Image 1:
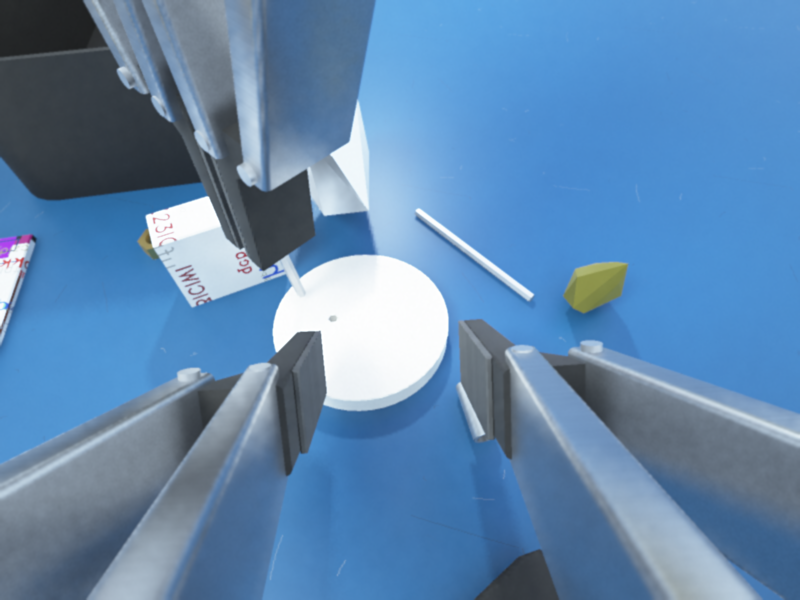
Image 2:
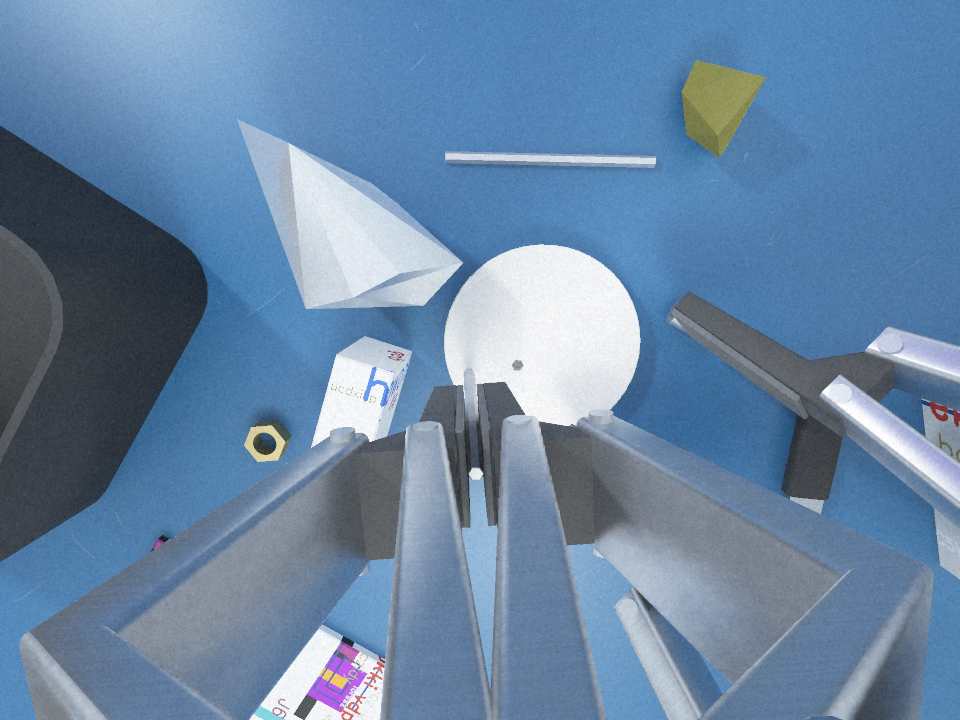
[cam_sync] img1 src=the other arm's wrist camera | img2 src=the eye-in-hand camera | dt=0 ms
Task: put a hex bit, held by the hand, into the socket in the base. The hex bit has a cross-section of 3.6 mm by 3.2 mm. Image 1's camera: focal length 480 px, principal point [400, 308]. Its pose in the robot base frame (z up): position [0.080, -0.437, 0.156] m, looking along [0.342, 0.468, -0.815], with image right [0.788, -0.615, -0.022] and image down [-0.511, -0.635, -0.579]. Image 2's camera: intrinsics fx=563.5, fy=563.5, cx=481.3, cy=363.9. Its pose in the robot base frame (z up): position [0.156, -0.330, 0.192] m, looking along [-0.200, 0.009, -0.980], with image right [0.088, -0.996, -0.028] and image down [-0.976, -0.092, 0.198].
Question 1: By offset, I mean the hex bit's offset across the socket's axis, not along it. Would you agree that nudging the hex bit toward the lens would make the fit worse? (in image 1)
No
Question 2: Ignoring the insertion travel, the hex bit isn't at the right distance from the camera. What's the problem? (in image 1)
It's too far from the camera.
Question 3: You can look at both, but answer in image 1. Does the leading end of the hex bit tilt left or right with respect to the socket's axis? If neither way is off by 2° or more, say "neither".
Right
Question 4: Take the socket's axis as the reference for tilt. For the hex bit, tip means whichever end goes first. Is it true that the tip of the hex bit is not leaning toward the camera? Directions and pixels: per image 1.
Yes
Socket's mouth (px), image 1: [333, 318]
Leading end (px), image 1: [301, 294]
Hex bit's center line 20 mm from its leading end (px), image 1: [287, 265]
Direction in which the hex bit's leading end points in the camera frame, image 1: [0.06, 0.46, 0.88]
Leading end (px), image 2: [469, 372]
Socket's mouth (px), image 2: [517, 365]
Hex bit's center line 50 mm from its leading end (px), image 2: [473, 439]
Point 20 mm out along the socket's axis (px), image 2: [520, 378]
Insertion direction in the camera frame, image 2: [0.03, -0.20, 0.98]
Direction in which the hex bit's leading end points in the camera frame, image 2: [-0.04, -0.32, 0.95]
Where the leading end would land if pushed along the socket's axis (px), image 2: [469, 371]
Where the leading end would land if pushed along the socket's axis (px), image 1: [302, 296]
